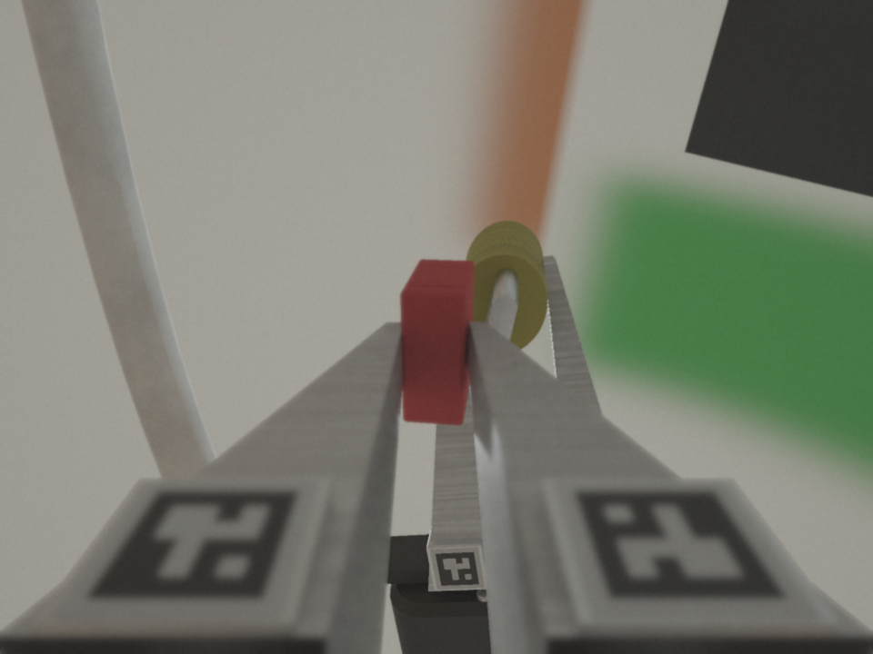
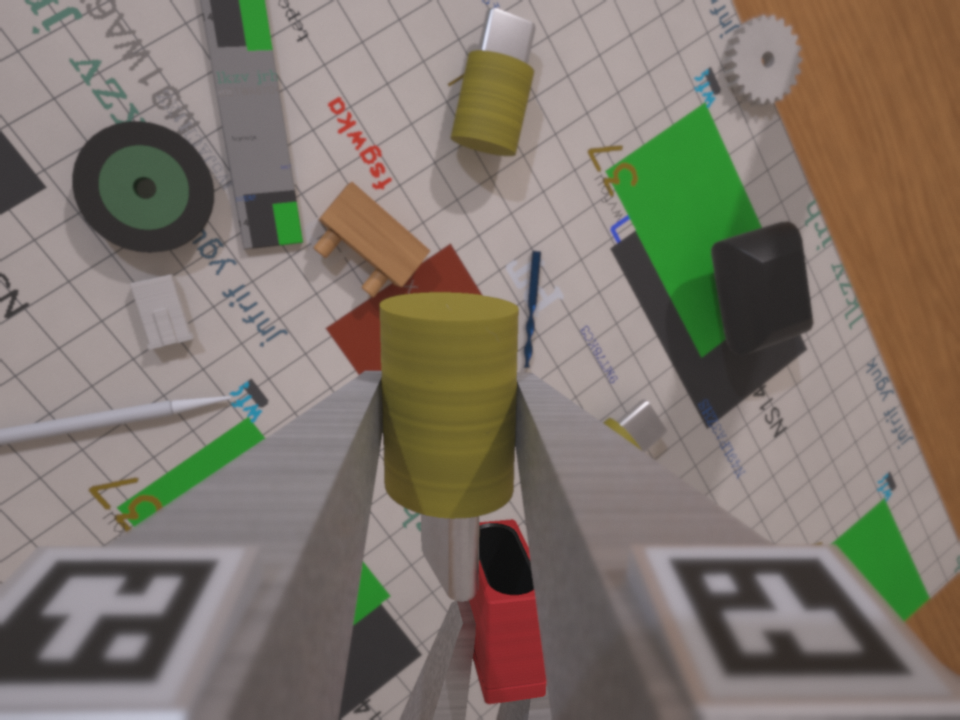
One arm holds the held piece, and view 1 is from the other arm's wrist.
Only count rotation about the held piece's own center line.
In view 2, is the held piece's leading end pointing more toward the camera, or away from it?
Away
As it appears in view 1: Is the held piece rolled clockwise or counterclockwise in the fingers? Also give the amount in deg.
19° clockwise
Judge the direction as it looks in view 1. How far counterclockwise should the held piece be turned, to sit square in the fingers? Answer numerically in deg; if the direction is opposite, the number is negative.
19
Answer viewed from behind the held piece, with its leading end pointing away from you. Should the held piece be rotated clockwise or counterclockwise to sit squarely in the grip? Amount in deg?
19° clockwise
